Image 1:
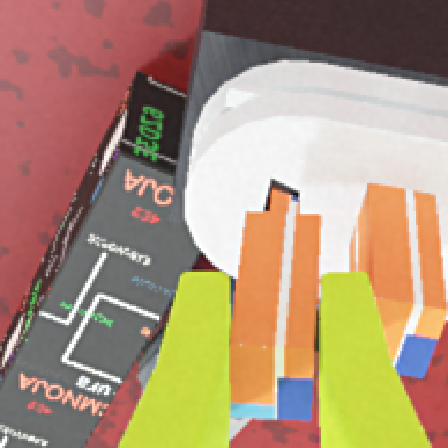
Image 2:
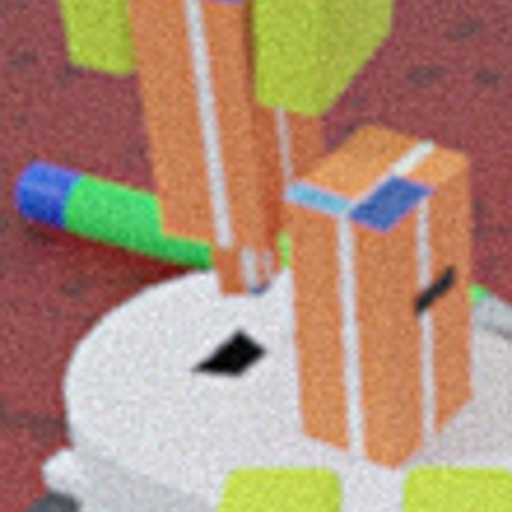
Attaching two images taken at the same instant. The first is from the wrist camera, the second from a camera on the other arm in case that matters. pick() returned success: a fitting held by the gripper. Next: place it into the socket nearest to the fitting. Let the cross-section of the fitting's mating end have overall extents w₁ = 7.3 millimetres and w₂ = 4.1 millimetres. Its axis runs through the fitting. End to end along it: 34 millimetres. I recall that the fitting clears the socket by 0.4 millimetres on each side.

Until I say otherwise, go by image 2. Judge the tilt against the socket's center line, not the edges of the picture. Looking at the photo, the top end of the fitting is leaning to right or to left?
left
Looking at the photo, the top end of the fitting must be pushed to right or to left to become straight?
right
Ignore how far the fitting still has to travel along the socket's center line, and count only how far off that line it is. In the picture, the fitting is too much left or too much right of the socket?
Too much right
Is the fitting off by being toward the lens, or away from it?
Away from the lens, 2.9 mm.
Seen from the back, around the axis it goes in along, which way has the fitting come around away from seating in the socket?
Counterclockwise
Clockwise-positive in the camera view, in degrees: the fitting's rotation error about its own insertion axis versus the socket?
-10.9°
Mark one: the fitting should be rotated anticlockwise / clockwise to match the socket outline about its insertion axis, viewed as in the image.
clockwise
